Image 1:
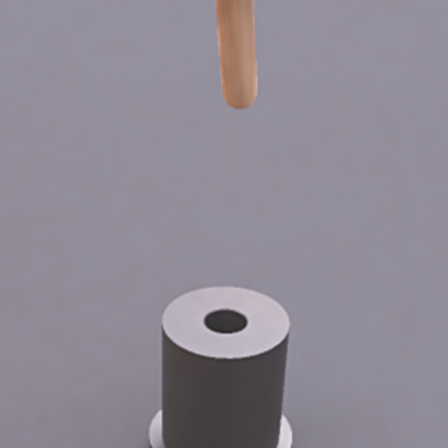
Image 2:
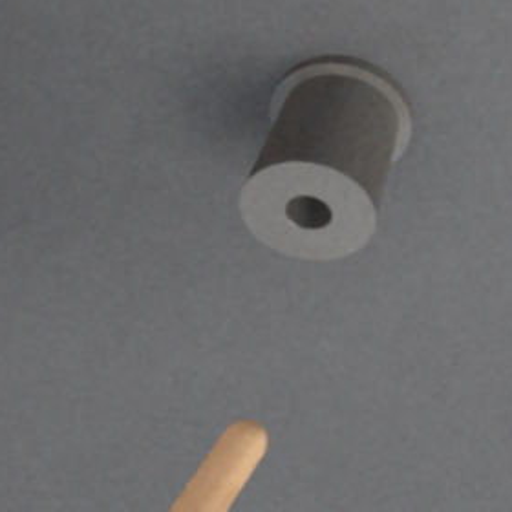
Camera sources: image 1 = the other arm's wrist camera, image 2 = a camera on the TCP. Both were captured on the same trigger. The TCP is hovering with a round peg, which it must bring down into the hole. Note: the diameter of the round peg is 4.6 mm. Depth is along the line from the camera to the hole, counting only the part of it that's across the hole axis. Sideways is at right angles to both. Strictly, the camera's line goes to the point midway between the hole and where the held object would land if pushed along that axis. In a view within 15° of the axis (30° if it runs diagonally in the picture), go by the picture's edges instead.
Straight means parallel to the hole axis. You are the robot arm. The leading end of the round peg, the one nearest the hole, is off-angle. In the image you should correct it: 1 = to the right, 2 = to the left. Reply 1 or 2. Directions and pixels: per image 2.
2
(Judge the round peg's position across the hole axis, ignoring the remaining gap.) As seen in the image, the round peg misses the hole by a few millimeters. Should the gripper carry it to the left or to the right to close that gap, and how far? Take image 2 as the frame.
To the left, 2.4 mm
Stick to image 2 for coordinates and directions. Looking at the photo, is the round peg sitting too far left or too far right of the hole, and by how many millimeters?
Too far right, 2.4 mm
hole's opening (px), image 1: (225, 321)
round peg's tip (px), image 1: (240, 104)
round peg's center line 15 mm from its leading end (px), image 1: (234, 3)
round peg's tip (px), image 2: (256, 424)
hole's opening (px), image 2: (308, 213)
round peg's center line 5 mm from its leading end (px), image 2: (227, 467)
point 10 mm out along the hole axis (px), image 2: (288, 267)
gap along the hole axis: 32.0 mm
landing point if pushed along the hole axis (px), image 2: (326, 214)
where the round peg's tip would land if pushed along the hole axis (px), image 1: (230, 312)
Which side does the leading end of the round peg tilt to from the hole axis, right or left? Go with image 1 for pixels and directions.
right
